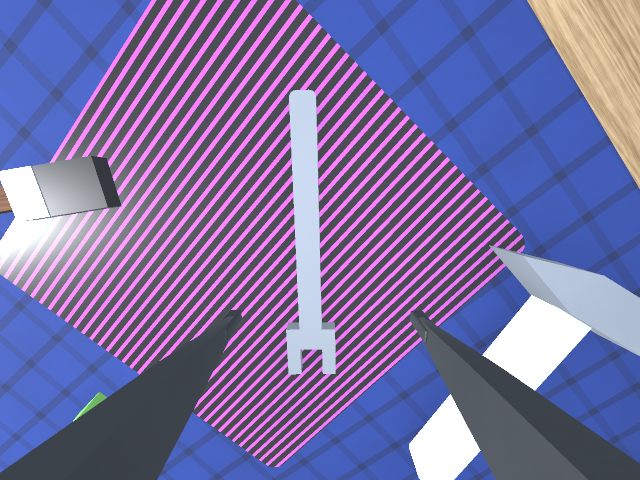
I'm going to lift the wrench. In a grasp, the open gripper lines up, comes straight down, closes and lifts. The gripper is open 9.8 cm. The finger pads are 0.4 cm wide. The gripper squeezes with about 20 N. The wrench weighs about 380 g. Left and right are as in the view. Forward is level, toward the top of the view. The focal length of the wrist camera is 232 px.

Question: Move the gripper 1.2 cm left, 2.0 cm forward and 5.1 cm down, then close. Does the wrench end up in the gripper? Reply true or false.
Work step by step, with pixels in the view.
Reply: Open fingertips: [247, 258] and [372, 258]
Their height above the table: 0.6 cm
Way in: clear.
The fingers overlap it by 0.4 cm from their tips.
Width at the pads: 1.7 cm
Once gripped, the pads press on it head-on.
Weight: about 380 g
Center of mass: [308, 260], 0.2 cm horizontally from the middle of where it's gripped
The pads can hold that.
Answer: true

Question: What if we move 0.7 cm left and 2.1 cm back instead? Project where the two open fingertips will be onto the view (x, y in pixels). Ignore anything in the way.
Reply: [233, 346] and [396, 347]

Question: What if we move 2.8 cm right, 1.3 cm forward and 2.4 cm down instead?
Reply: [294, 280] and [441, 280]

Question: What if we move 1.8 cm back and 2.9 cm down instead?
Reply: [258, 316] and [394, 317]

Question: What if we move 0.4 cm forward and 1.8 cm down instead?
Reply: [251, 296] and [400, 296]

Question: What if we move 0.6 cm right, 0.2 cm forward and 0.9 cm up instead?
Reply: [246, 321] and [427, 322]

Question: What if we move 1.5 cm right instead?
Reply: [266, 315] and [435, 316]
